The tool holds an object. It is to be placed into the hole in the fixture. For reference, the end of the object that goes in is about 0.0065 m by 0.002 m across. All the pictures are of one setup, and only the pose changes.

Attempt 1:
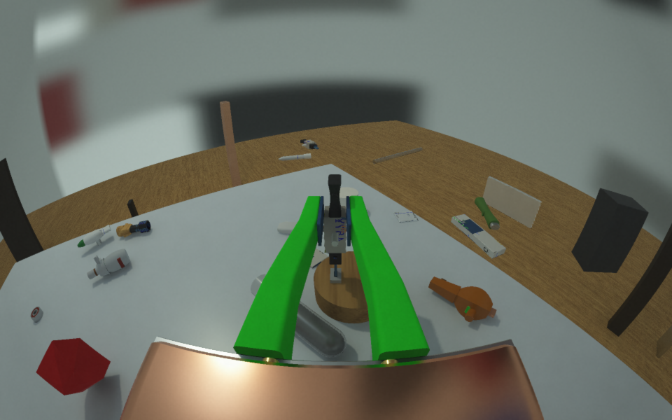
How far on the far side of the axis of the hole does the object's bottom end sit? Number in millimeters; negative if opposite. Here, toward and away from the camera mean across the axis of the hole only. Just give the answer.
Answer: 0.0
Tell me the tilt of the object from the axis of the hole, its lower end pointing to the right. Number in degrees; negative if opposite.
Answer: 0
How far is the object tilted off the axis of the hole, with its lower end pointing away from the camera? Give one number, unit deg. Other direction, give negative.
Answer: 0
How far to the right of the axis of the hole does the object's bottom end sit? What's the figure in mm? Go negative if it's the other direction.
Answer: 0.0
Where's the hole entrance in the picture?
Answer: (335, 274)

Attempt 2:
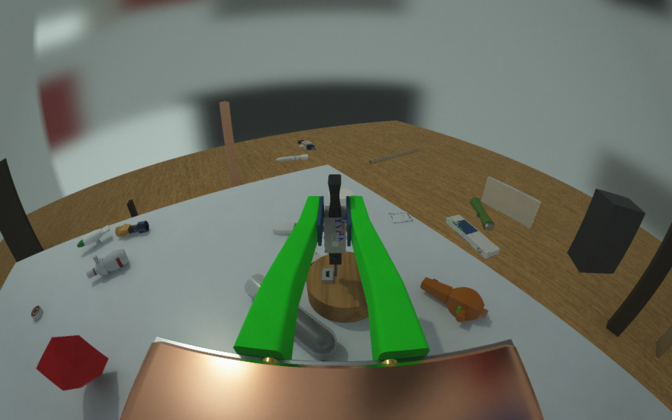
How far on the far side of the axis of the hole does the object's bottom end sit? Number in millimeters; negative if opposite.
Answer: -2.5
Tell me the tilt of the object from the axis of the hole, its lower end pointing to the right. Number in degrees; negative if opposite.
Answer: 0
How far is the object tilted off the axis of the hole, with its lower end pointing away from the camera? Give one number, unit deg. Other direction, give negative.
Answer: 0
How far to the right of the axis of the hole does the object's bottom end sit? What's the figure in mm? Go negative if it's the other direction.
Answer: 6.3
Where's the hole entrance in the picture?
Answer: (327, 274)

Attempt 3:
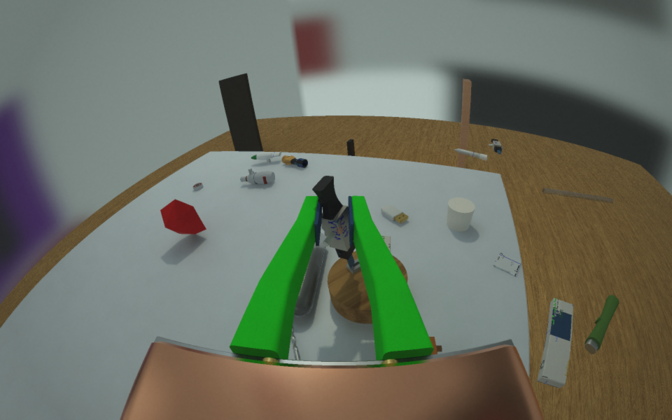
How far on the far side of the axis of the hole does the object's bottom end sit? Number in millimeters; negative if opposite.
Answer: -1.9
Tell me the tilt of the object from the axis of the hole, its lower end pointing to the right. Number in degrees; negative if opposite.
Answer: 9
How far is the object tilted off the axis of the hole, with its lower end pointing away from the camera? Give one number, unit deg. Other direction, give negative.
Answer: 5
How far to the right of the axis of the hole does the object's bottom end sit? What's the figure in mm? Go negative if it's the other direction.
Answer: -3.4
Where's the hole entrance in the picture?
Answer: (356, 264)

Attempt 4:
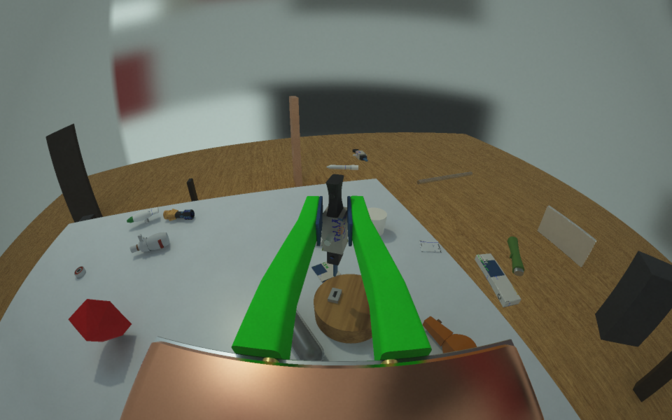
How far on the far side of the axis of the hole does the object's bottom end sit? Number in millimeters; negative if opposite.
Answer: -0.1
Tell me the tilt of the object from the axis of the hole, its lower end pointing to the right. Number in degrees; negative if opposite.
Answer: 0
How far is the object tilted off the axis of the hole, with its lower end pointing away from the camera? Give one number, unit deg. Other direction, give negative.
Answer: 0
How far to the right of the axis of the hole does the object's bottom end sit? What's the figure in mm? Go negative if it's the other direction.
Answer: 0.4
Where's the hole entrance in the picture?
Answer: (334, 294)

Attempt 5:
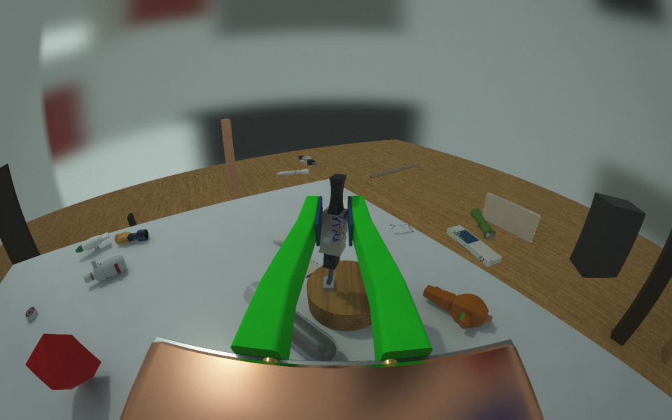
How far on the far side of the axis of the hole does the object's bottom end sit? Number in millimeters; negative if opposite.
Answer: -7.0
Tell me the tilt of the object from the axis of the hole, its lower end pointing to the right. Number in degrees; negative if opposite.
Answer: -5
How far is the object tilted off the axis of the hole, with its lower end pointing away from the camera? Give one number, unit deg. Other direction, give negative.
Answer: -6
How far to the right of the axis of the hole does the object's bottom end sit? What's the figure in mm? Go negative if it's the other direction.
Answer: 1.2
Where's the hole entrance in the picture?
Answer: (328, 281)

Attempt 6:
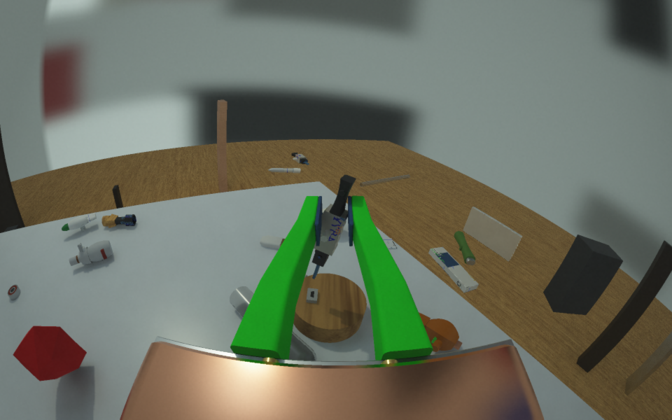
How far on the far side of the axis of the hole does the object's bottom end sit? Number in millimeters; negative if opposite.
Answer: -2.8
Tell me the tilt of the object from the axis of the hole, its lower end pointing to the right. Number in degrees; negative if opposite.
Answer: -10
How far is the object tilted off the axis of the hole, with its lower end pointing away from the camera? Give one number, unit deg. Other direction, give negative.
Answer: -4
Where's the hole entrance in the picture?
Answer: (312, 294)

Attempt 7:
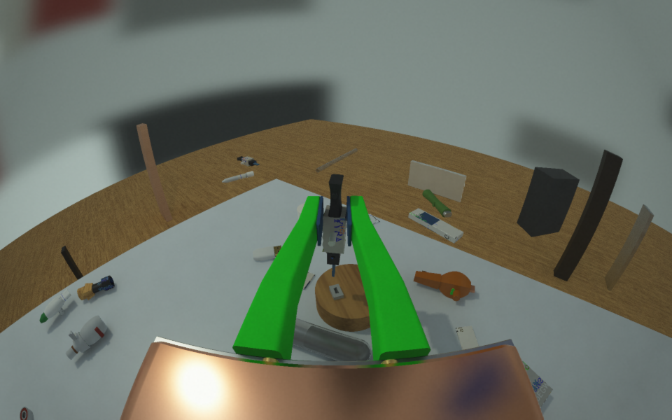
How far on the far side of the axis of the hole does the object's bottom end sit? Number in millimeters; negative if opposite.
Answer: -0.6
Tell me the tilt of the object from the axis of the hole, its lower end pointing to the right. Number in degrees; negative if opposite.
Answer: -2
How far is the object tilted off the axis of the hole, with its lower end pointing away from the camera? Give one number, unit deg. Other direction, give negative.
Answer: -1
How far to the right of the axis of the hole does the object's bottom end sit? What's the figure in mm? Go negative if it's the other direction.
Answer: -1.9
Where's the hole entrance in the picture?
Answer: (336, 290)

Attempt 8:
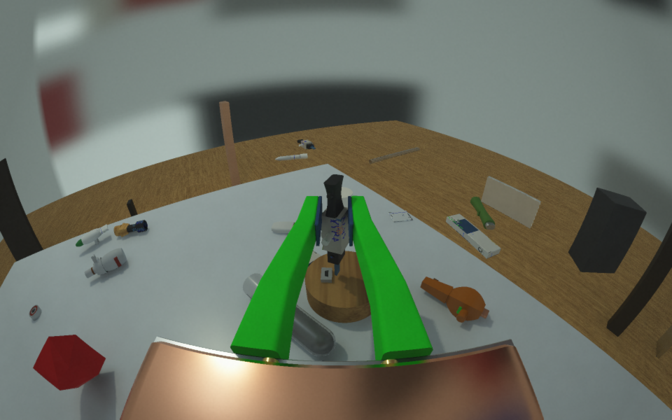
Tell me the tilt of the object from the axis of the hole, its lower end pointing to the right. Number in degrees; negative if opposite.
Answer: 1
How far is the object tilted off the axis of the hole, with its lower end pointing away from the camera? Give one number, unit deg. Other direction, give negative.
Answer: 1
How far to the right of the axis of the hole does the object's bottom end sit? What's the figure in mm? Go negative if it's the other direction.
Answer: 8.3
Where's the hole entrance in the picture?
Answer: (326, 273)
